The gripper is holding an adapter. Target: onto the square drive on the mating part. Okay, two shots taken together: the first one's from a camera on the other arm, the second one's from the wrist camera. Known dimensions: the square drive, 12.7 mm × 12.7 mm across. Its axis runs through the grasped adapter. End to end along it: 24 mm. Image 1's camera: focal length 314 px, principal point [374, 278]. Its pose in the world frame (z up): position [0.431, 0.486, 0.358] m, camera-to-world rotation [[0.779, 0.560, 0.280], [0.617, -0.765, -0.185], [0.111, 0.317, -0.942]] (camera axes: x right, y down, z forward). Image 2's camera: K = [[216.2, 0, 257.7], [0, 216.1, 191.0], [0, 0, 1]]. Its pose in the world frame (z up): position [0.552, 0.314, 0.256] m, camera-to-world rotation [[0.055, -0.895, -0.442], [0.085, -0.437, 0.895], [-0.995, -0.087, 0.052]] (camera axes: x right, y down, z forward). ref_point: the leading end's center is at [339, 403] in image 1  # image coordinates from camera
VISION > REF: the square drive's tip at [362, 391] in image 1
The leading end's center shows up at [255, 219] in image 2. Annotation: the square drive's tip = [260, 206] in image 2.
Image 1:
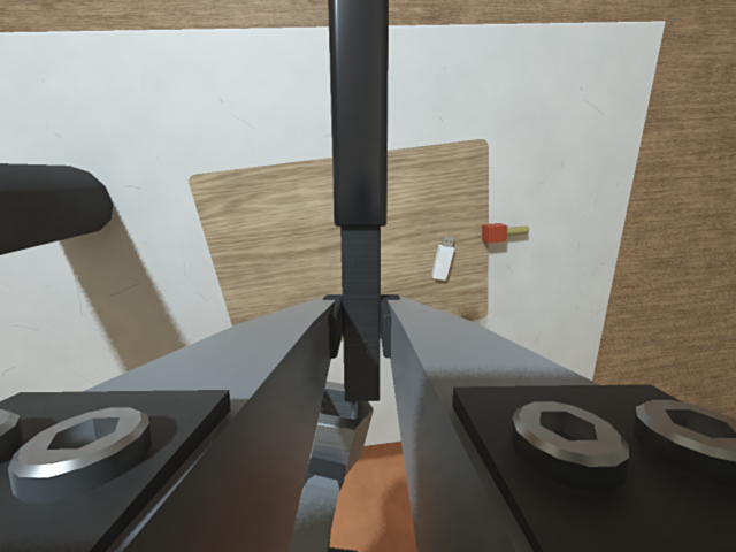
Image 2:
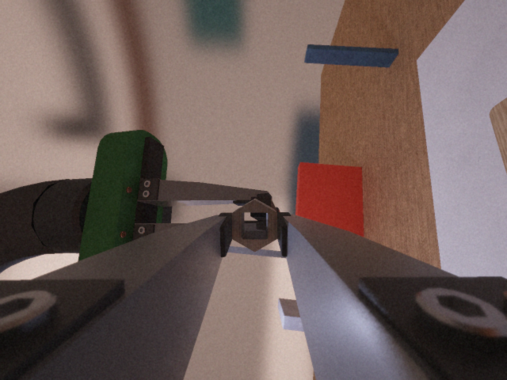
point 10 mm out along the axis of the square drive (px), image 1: [362, 415]
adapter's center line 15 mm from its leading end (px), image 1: [333, 433]
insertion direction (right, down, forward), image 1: [0.00, -0.98, -0.21]
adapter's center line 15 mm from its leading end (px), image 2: [255, 223]
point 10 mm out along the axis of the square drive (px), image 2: [258, 204]
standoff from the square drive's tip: 3.0 mm
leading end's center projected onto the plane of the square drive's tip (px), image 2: [256, 220]
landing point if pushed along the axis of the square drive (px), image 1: [339, 395]
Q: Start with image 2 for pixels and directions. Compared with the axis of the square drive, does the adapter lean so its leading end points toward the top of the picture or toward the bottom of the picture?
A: up
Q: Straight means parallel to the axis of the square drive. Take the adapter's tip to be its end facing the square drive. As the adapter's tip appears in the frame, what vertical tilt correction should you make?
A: Tip tilted down
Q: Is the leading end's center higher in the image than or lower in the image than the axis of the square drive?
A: lower
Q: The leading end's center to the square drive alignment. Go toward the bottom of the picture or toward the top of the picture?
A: up
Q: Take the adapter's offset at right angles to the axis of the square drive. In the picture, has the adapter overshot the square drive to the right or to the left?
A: It has overshot to the left.
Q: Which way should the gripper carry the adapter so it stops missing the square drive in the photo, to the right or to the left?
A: It should carry it to the right.
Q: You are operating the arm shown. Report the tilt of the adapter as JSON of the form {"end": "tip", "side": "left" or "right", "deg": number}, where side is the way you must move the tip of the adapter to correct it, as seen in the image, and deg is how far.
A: {"end": "tip", "side": "right", "deg": 8.0}
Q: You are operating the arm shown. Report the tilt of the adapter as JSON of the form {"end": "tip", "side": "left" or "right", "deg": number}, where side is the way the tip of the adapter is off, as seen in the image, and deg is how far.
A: {"end": "tip", "side": "left", "deg": 8.0}
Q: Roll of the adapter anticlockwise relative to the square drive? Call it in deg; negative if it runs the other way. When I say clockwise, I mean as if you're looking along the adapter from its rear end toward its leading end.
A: 0.0
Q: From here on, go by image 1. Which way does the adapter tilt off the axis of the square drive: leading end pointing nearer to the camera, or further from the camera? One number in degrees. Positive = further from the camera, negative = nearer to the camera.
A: -9.0
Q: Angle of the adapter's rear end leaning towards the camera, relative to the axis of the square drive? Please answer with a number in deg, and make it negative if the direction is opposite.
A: -9.0
